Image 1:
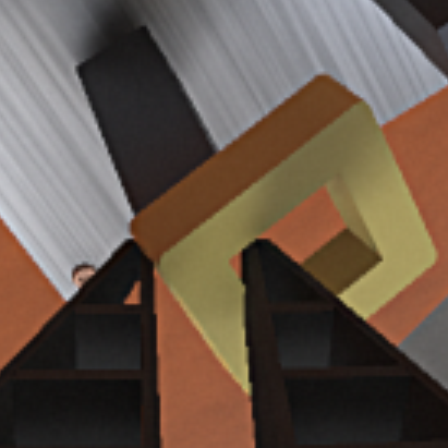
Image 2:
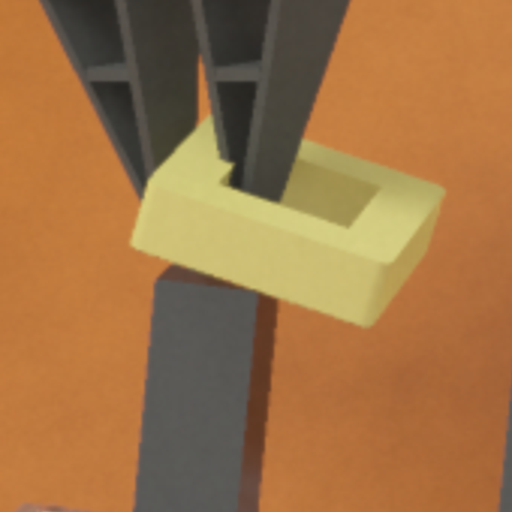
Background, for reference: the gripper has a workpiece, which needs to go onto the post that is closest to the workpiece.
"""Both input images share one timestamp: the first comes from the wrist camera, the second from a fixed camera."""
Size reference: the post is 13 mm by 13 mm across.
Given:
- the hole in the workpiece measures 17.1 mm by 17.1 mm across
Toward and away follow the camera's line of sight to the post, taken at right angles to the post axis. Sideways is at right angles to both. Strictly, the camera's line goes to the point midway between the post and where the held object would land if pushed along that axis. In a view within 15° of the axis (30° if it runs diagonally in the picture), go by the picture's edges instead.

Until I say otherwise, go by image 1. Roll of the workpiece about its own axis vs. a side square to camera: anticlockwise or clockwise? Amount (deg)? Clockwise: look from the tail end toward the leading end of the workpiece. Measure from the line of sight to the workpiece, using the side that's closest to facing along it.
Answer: 12° clockwise
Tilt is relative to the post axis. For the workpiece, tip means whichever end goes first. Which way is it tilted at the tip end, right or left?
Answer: left
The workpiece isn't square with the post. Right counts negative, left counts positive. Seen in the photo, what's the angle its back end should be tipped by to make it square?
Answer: 12°
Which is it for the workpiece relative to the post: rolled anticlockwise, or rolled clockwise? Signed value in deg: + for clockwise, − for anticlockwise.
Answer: 0
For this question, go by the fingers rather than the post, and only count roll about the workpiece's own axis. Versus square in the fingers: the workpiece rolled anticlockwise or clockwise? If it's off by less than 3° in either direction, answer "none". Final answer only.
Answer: anticlockwise
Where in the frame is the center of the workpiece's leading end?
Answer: (273, 225)
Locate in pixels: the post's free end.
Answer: (199, 222)
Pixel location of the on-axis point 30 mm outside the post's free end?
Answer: (266, 365)
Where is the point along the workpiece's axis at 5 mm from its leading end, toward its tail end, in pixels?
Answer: (293, 245)
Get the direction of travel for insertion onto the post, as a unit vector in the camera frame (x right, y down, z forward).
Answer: [-0.19, -0.48, 0.86]
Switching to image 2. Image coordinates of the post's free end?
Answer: (219, 273)
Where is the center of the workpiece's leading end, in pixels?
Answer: (281, 249)
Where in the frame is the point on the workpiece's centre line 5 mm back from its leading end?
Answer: (292, 212)
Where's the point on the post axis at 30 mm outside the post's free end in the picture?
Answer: (241, 40)
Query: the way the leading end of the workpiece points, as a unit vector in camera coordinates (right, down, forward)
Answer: [-0.32, 0.92, 0.23]
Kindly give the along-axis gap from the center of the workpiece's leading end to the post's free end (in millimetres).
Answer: 4.9
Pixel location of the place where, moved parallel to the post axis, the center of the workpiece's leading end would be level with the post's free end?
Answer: (277, 287)
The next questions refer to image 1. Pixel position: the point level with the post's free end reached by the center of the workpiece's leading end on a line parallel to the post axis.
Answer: (262, 206)
